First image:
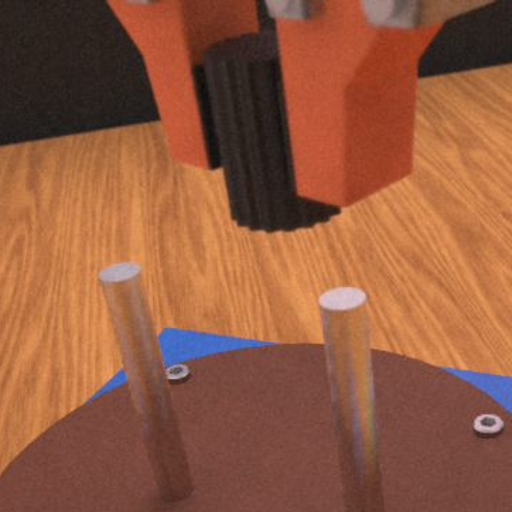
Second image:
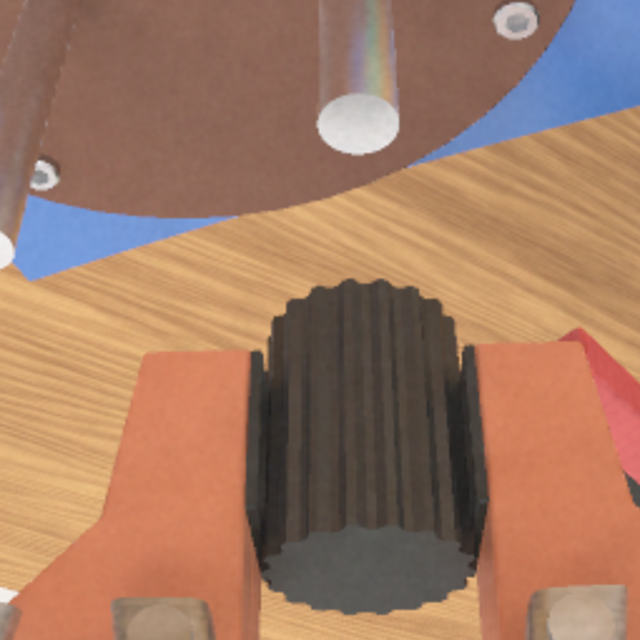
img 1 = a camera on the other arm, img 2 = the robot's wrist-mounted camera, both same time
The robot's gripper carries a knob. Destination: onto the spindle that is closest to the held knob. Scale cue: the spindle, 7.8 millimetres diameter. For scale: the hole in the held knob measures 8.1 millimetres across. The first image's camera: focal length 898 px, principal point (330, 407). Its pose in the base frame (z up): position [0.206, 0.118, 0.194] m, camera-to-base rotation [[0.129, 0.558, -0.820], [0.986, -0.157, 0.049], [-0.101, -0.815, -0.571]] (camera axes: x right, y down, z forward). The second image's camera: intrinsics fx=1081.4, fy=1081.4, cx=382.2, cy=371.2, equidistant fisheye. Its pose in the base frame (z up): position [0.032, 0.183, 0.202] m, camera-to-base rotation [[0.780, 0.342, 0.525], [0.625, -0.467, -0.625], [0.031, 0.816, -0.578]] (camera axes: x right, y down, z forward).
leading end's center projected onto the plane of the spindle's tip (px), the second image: (358, 189)
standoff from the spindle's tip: 19 mm
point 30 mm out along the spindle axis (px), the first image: (322, 115)

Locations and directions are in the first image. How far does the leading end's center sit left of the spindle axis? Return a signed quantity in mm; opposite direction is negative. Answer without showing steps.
+7

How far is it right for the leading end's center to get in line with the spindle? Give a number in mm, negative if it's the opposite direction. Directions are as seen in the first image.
+7
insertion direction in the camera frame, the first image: [0.10, 0.81, 0.57]
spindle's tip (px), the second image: (358, 124)
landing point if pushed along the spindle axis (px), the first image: (303, 320)

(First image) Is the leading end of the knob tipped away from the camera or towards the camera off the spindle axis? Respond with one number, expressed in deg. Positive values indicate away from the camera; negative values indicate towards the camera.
0
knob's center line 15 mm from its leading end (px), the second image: (366, 484)

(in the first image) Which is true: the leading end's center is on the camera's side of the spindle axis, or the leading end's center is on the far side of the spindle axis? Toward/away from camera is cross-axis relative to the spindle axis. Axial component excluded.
camera's side

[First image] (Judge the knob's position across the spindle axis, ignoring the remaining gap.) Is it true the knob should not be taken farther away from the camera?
No
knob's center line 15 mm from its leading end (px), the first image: (274, 105)
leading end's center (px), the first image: (288, 208)
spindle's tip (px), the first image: (342, 298)

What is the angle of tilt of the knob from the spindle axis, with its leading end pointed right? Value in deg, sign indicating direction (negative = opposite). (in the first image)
0
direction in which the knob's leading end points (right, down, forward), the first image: [0.10, 0.81, 0.57]
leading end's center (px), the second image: (362, 339)

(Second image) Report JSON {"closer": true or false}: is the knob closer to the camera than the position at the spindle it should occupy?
{"closer": false}

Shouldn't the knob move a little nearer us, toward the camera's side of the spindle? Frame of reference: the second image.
Yes

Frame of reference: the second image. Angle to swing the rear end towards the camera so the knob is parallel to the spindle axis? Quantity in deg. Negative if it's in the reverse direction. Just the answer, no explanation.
0
